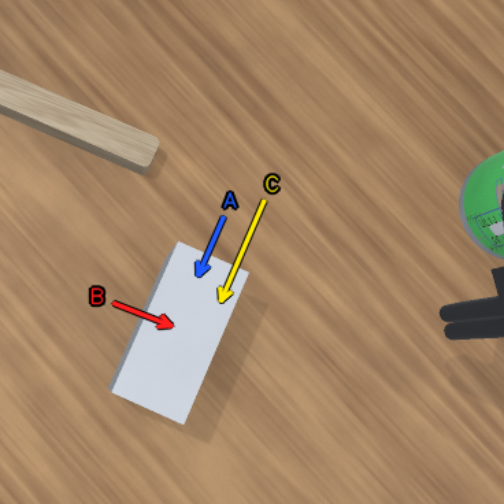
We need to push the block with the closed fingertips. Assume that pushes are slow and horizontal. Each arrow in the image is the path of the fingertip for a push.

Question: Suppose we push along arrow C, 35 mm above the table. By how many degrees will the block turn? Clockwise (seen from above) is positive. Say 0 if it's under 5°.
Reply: 10
